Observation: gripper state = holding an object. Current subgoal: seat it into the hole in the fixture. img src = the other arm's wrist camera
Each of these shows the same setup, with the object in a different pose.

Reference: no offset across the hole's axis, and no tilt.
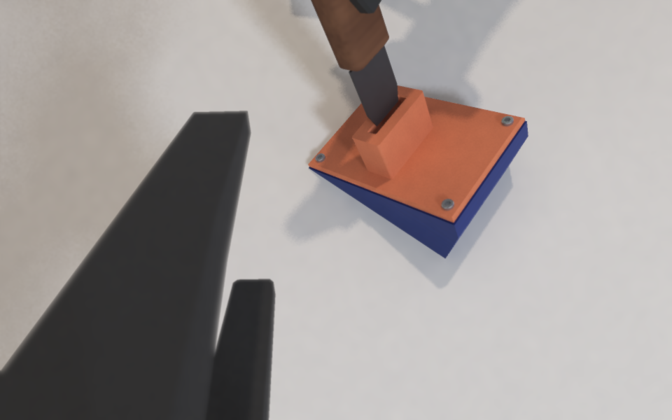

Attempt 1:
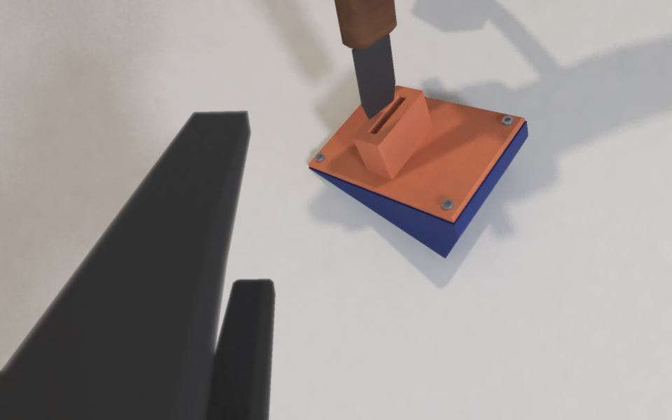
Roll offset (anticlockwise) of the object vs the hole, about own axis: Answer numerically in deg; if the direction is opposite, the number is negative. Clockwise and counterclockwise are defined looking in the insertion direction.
0
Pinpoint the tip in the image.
[381, 109]
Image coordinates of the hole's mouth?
[387, 114]
